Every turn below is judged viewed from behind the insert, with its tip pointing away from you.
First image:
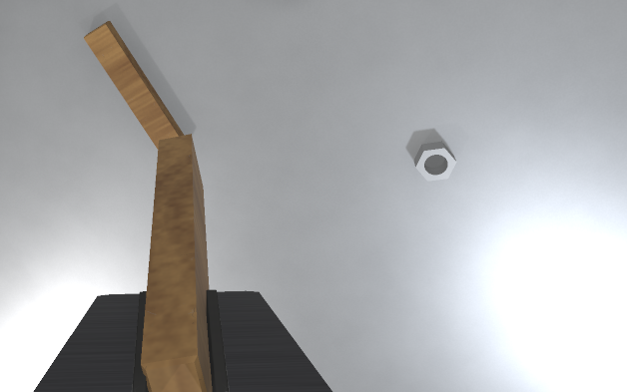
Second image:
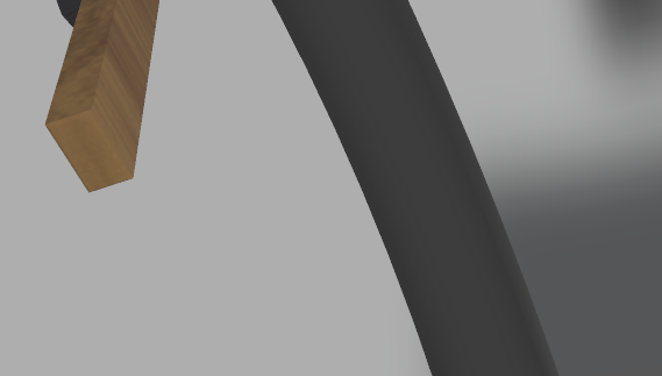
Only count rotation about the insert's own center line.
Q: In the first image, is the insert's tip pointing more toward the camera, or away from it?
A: away

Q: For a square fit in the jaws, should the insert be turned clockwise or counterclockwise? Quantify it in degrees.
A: clockwise, 11°

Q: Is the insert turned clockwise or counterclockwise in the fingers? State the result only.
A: counterclockwise

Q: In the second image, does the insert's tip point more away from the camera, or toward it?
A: toward
